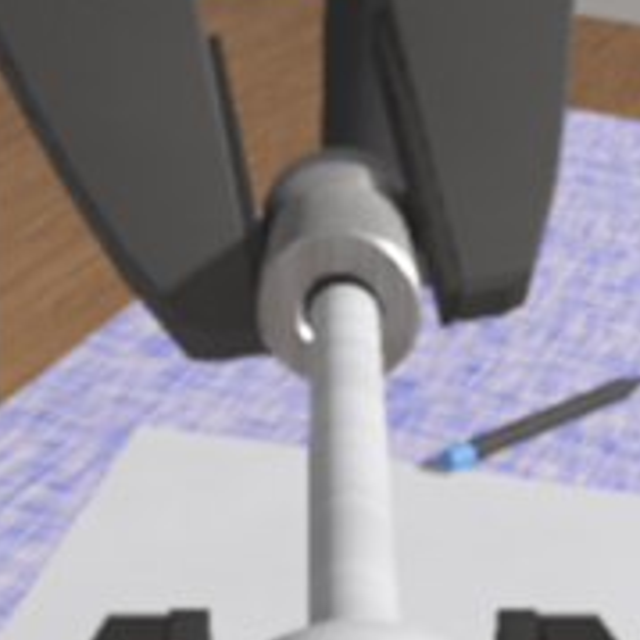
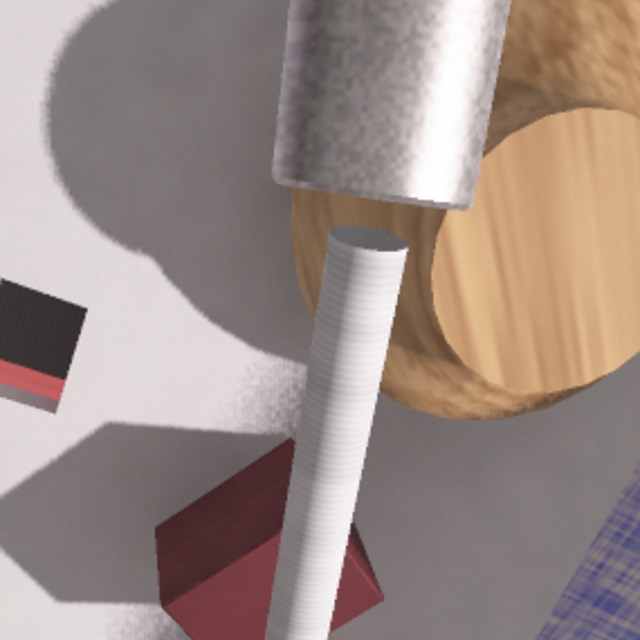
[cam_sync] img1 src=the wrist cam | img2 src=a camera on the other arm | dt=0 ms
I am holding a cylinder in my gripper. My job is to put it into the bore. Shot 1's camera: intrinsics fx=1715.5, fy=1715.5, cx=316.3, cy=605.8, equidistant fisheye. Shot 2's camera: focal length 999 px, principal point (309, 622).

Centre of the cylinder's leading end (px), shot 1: (343, 316)
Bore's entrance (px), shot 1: (340, 311)
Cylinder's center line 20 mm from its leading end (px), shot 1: (347, 440)
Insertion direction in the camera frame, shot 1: [0.01, -0.38, 0.92]
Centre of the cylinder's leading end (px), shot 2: (369, 238)
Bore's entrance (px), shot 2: (371, 197)
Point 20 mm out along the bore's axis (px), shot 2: (328, 490)
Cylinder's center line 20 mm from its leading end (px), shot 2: (321, 499)
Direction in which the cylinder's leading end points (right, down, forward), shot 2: [0.15, -0.79, -0.59]
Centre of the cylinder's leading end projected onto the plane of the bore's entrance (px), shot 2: (375, 197)
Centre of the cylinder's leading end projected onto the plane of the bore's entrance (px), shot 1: (343, 309)
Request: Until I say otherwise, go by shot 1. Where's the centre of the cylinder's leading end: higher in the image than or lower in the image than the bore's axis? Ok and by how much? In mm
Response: 0 mm
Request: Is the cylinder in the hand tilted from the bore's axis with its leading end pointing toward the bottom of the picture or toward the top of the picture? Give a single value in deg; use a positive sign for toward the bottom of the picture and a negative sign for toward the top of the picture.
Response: -12
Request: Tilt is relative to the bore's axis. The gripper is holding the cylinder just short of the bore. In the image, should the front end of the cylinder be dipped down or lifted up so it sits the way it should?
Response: down
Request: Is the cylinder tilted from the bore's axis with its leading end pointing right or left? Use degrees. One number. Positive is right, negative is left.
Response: 0
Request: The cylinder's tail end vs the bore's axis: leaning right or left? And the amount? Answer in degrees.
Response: 0°
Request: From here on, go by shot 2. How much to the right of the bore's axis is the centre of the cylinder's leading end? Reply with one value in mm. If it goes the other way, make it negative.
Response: 0
